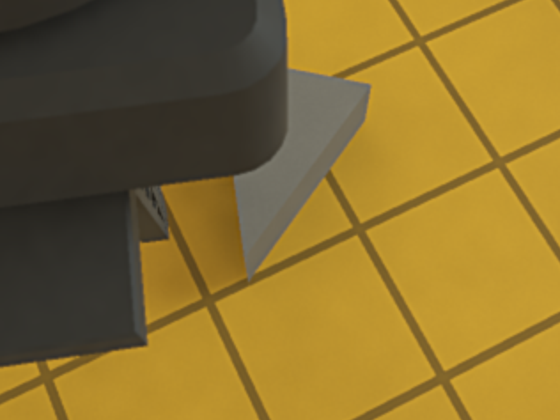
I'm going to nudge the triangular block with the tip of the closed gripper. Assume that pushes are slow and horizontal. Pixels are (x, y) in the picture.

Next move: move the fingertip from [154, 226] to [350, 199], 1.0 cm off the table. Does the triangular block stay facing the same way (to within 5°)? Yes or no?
No
